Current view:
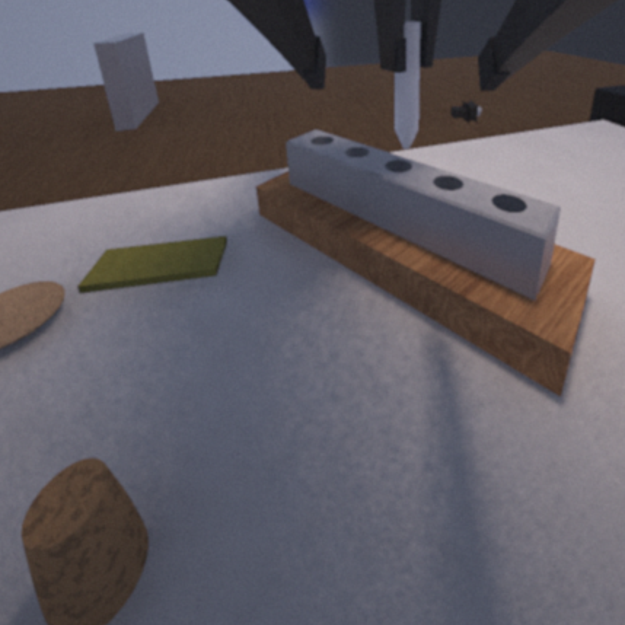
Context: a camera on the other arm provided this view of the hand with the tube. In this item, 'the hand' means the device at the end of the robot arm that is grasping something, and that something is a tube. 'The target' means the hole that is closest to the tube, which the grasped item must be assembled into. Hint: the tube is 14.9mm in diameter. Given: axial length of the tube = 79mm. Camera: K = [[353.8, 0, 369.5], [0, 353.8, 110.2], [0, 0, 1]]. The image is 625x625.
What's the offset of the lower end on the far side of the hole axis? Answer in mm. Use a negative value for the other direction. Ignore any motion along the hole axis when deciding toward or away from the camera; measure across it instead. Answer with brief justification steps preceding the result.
Lower end at x=406, y=148, hole at x=398, y=165
Gap along the axis ≈ 15.4 mm
Pushed straight in, it lands at x=405, y=169
Its miss has a component of 3.3 px towards the camera
Scale that way ≈ 0.7 px/mm
Offset = 3.3 / 0.7 = 4.7 mm
Answer: -4.7
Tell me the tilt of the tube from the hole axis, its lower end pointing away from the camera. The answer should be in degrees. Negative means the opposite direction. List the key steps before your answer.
If it were straight, the tube would be seen about 66° from end-on
It's seen about 67° from end-on
Its back end leans 67 - 66 = 1° away from the camera, so its lower end points towards the camera
Answer: -1
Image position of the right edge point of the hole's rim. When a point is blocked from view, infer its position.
x=412, y=166
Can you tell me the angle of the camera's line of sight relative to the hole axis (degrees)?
63°
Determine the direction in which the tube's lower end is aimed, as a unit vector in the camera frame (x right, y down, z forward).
[0.02, 0.96, 0.29]
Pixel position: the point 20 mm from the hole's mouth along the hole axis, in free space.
x=398, y=138
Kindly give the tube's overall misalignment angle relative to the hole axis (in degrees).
1°
